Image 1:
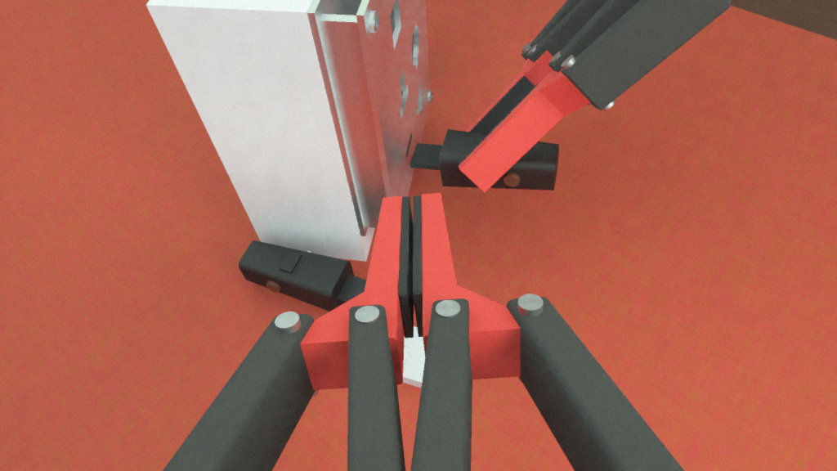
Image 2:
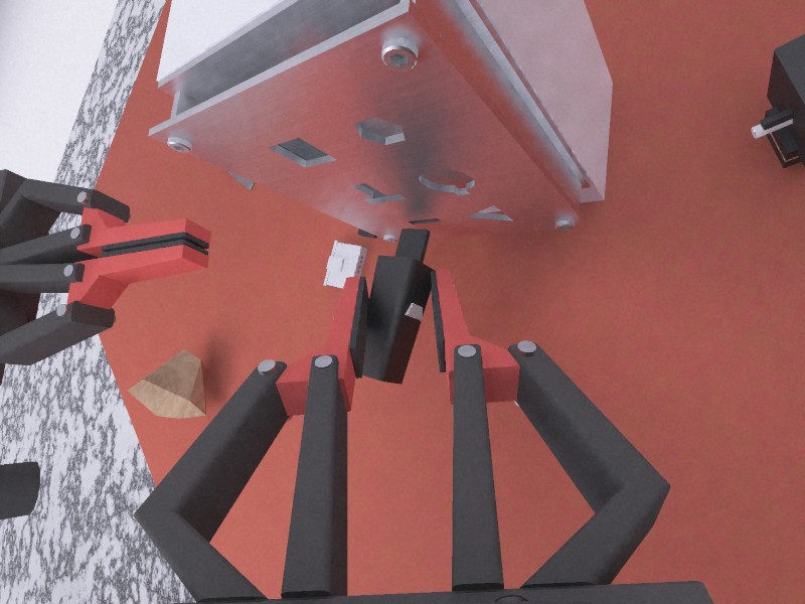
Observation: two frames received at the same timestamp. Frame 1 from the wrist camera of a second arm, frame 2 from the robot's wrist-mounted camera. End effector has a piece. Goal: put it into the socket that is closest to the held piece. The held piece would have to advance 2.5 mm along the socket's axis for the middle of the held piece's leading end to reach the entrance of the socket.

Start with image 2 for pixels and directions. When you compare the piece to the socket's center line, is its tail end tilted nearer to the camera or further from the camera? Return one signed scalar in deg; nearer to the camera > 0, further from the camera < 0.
+1
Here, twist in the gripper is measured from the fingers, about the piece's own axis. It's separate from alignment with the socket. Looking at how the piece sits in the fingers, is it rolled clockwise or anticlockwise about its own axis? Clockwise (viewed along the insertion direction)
anticlockwise
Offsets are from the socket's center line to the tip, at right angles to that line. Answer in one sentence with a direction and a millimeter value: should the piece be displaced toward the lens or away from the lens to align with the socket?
It should be displaced 3.0 mm toward the lens.
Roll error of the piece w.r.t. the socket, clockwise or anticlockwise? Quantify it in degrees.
clockwise, 2°
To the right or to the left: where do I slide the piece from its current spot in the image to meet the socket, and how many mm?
To the right, 2.6 mm
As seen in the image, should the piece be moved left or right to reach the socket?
Right
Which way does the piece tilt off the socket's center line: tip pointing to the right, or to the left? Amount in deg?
right, 7°
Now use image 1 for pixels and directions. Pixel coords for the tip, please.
[413, 155]
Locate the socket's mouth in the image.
[408, 145]
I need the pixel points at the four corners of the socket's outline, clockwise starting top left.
[411, 132], [411, 137], [406, 159], [406, 154]
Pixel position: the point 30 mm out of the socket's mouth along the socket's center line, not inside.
[485, 151]
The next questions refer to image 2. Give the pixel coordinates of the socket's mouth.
[424, 221]
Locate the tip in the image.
[416, 229]
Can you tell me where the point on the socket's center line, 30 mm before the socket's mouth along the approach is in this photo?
[414, 305]
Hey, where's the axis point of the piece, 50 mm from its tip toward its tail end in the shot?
[381, 365]
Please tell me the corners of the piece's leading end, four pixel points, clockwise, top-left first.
[402, 228], [427, 229], [430, 231], [405, 230]
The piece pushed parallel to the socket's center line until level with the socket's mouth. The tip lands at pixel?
[416, 223]
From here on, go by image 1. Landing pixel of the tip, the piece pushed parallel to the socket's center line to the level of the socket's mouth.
[407, 154]
